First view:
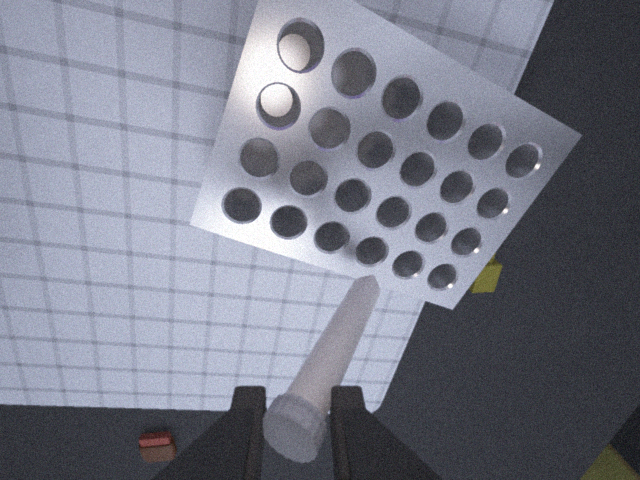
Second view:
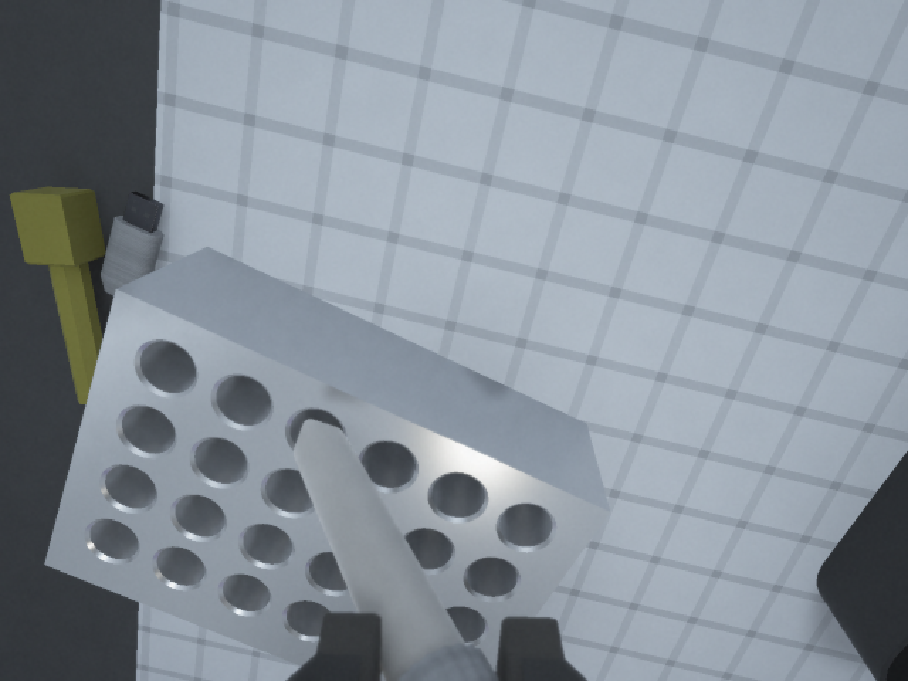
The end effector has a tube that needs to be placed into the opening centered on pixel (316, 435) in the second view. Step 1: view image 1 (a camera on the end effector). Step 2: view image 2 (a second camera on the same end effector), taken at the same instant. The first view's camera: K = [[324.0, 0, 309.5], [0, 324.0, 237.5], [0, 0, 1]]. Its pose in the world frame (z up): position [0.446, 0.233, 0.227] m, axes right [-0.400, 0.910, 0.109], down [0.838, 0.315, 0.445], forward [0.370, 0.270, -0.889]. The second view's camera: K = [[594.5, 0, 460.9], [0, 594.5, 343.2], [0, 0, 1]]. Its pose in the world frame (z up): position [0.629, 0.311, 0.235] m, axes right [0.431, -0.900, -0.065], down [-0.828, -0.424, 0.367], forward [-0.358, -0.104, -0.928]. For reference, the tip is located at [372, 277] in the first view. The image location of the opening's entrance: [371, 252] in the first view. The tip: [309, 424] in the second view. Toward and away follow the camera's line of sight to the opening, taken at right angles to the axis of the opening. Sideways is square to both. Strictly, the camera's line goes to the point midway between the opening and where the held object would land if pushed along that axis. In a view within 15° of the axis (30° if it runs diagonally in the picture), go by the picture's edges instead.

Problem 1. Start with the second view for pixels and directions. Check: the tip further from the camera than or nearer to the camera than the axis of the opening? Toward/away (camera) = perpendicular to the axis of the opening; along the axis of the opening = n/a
nearer
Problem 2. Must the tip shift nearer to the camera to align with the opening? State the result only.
no
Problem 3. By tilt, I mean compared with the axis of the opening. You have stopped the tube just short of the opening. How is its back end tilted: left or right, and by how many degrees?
Right, 27.5°
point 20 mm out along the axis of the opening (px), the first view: [381, 270]
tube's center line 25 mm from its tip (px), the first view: [360, 300]
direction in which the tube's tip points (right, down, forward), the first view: [0.41, -0.37, 0.83]
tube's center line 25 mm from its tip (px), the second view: [330, 468]
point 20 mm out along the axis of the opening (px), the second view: [297, 468]
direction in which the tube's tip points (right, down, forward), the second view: [-0.45, -0.38, 0.81]
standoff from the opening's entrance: 0.011 m
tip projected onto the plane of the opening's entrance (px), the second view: [319, 408]
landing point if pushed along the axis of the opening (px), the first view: [367, 267]
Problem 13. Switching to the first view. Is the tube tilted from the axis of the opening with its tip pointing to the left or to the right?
right
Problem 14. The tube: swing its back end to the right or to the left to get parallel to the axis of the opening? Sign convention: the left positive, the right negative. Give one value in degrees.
-25.2
